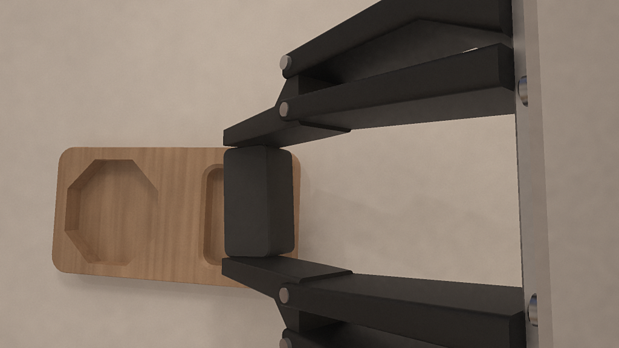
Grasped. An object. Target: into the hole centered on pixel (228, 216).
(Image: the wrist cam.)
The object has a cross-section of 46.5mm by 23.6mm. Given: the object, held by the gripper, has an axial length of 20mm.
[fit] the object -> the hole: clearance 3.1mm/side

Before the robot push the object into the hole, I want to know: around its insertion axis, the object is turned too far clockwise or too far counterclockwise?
Too far counterclockwise
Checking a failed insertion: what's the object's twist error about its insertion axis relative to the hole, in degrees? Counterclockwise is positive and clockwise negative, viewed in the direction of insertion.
4.5°
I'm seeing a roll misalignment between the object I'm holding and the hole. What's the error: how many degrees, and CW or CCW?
4.5° CCW
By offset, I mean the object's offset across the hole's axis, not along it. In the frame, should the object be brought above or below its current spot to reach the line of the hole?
Below
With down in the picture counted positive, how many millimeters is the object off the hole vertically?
-6 mm
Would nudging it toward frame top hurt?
Yes
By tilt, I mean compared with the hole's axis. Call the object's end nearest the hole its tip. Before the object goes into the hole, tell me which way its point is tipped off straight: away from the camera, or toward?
Toward
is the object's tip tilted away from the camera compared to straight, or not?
no
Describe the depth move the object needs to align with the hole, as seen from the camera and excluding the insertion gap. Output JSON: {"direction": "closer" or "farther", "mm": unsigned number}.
{"direction": "farther", "mm": 31}
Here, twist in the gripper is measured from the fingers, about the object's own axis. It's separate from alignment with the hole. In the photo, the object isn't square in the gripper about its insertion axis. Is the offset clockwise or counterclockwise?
Counterclockwise
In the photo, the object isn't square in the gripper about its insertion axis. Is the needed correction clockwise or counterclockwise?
Clockwise
